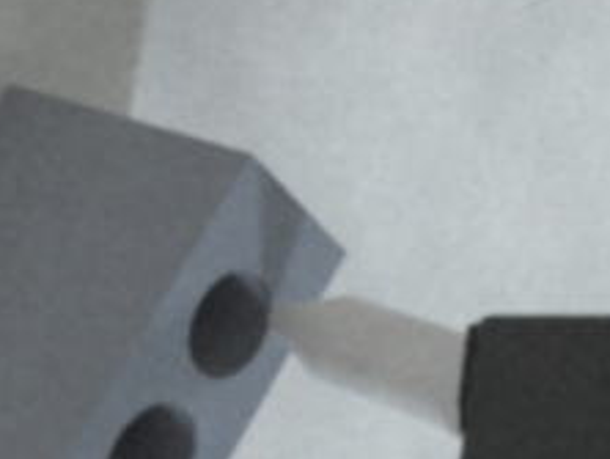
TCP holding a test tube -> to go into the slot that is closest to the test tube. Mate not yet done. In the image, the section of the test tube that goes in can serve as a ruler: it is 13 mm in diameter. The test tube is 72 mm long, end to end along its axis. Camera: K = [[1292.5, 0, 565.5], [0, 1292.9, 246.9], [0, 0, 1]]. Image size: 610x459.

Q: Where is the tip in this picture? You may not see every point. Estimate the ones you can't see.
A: (275, 317)

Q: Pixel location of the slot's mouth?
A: (231, 324)

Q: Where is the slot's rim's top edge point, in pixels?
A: (252, 272)

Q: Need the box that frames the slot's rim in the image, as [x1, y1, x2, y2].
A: [188, 270, 271, 379]

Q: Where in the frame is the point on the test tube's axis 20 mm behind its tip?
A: (388, 358)

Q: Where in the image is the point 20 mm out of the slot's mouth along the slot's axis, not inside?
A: (344, 367)

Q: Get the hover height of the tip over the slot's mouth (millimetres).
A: 1.8

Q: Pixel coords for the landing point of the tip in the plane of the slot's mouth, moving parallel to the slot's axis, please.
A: (266, 314)

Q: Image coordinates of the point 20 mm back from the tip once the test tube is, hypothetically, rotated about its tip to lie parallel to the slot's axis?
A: (388, 358)

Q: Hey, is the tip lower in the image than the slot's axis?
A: No

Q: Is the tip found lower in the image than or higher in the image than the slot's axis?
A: Higher

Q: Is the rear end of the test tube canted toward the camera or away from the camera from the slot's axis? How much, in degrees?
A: 0°

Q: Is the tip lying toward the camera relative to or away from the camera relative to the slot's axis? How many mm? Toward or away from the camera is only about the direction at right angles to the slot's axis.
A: 6.0 mm away
